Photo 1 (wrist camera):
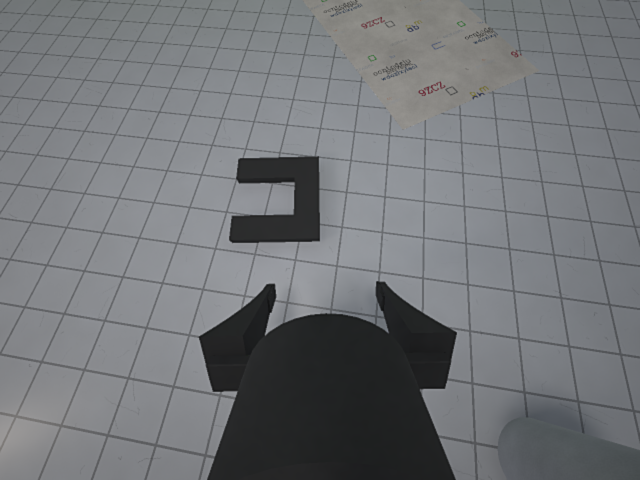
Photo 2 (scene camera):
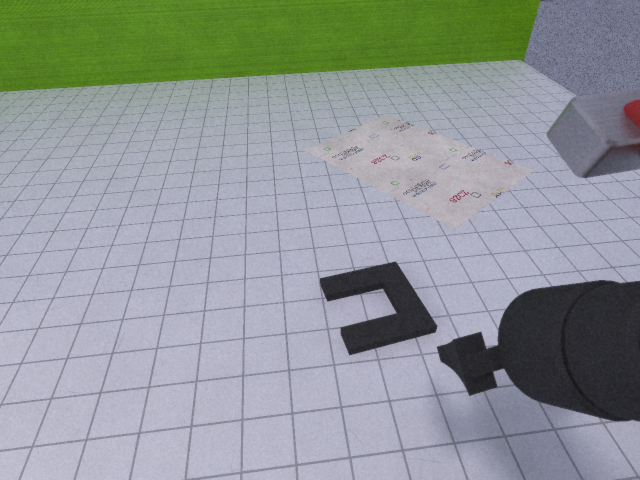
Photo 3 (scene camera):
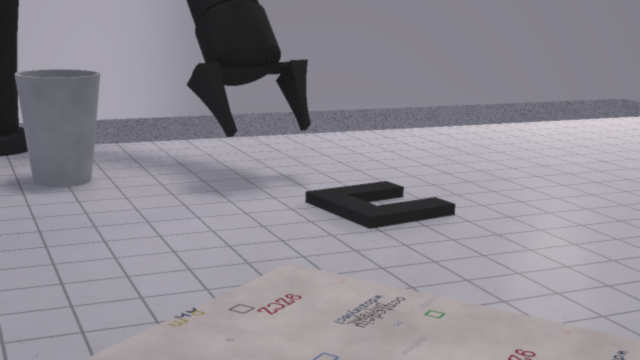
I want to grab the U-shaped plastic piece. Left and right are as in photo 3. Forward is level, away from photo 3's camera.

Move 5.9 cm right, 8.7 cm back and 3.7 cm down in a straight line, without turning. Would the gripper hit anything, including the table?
No.
